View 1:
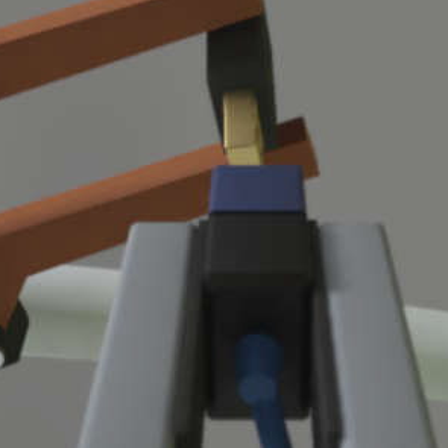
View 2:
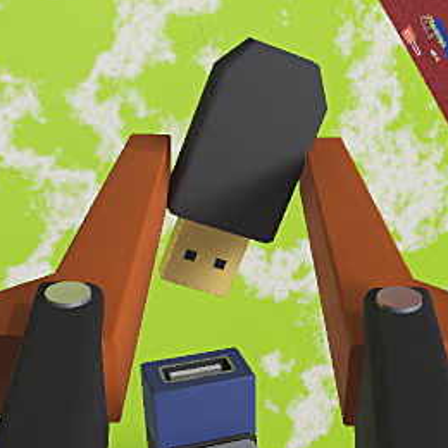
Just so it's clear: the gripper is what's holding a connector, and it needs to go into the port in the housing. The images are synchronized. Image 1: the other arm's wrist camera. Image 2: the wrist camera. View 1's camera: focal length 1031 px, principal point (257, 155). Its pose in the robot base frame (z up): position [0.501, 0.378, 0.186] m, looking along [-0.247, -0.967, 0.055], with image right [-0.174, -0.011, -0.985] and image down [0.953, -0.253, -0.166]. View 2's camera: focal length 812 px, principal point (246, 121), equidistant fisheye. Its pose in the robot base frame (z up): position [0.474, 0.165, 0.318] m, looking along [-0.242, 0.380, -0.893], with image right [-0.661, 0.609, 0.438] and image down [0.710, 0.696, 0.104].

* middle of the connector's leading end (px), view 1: (246, 174)
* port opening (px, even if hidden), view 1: (257, 229)
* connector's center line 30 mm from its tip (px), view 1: (240, 41)
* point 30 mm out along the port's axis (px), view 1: (257, 139)
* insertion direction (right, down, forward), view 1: [0.00, 0.41, -0.91]
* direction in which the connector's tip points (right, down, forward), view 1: [0.04, 0.73, -0.68]
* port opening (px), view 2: (196, 369)
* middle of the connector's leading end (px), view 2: (191, 283)
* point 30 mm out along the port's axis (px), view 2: (189, 216)
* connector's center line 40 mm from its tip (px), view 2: (278, 64)
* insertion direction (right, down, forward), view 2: [0.02, 0.97, 0.25]
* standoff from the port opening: 18 mm
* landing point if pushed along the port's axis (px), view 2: (196, 374)
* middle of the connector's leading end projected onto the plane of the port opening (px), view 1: (244, 233)
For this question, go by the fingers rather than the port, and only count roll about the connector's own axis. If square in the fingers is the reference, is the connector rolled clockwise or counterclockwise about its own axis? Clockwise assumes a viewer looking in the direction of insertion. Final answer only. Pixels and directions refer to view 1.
counterclockwise
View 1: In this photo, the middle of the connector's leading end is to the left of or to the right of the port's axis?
left
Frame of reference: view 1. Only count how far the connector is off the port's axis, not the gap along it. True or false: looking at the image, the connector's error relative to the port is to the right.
False
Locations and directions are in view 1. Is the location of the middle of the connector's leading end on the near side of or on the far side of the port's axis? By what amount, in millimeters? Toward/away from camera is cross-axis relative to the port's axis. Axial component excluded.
far side, 1 mm
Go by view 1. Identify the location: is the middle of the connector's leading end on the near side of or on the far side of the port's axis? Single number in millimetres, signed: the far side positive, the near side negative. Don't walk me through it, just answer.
1
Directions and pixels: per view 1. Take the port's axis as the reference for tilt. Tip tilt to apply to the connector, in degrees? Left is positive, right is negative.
+2°
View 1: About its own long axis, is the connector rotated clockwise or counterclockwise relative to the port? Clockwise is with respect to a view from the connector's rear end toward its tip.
clockwise
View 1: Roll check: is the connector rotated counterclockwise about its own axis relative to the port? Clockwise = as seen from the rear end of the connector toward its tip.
no
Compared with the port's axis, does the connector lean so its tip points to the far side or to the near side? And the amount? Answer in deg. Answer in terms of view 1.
far side, 23°
